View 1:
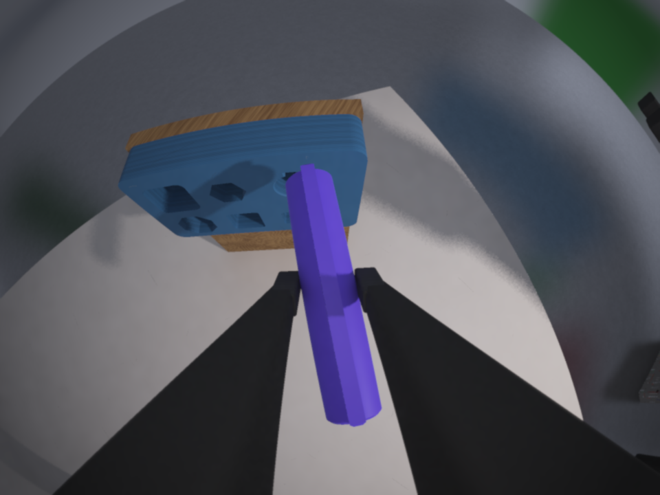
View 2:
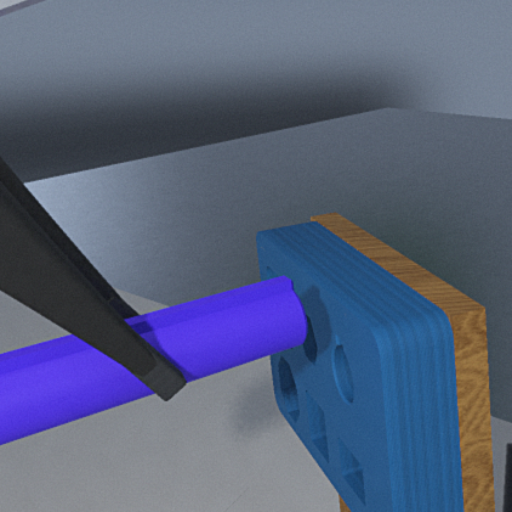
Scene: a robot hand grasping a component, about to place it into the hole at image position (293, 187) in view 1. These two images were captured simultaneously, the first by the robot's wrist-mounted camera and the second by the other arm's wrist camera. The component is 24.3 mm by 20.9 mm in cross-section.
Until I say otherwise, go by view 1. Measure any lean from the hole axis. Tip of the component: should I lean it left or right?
Right.
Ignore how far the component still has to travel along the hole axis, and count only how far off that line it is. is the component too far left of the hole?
no
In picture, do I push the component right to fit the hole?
No
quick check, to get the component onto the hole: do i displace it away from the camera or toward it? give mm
away from the camera, 33.5 mm
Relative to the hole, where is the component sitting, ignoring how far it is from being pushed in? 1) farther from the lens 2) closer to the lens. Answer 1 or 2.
2
